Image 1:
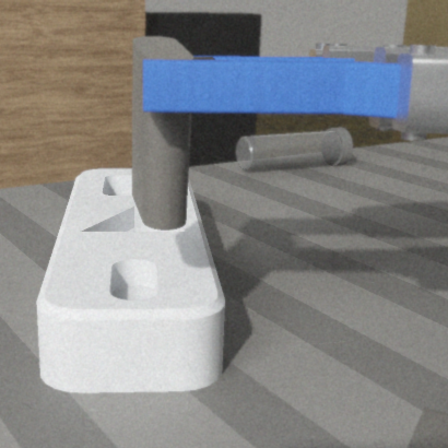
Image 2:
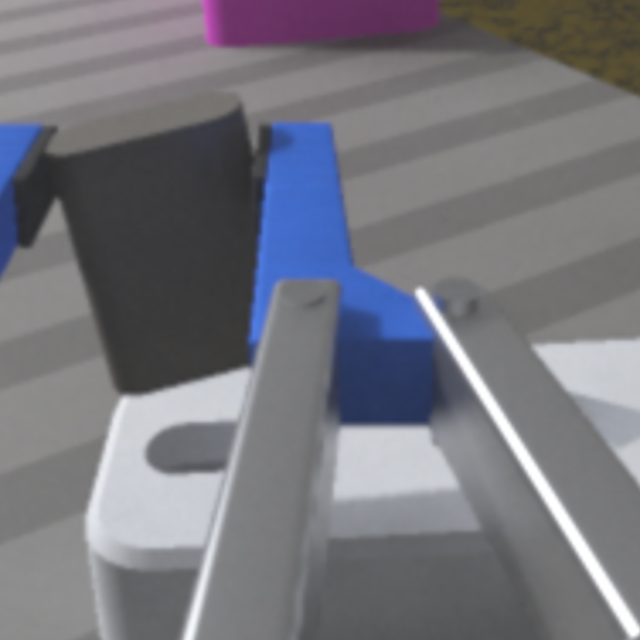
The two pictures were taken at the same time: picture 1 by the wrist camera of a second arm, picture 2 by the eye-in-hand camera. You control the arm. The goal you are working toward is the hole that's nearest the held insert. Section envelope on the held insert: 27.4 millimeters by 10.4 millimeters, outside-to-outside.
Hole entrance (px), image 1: [134, 278]
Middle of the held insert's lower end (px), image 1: [157, 206]
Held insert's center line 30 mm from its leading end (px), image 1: [160, 84]
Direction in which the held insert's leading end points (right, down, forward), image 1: [-0.04, 0.89, 0.45]
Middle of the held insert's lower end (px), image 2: [204, 358]
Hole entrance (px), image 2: [237, 444]
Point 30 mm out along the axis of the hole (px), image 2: [220, 273]
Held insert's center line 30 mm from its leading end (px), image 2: [157, 174]
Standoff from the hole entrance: 19.8 mm
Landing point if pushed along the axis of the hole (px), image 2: [216, 472]
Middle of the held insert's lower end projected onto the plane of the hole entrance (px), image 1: [157, 282]

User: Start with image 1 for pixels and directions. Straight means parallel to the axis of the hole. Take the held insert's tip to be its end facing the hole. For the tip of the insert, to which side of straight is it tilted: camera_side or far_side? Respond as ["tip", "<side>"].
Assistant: ["tip", "far_side"]

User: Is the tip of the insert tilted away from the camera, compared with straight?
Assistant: Yes

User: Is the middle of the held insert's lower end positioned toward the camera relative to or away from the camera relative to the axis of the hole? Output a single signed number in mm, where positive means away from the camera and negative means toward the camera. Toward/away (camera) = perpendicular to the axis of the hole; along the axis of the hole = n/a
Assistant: -2.6

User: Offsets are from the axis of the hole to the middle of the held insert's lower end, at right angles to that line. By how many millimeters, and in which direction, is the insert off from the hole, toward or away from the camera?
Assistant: 2.6 mm toward the camera

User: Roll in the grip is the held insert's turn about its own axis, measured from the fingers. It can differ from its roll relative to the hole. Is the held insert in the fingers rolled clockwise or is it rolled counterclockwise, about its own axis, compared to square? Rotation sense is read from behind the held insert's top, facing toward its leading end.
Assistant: Counterclockwise

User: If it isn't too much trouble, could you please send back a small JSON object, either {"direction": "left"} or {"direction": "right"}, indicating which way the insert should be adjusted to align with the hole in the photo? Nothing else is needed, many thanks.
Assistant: {"direction": "left"}

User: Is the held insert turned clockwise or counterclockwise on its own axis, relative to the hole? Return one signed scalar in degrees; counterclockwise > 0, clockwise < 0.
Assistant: 8.6

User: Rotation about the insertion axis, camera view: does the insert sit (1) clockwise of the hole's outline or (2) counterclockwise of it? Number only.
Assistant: 2

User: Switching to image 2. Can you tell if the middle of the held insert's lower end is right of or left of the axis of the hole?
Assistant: Left
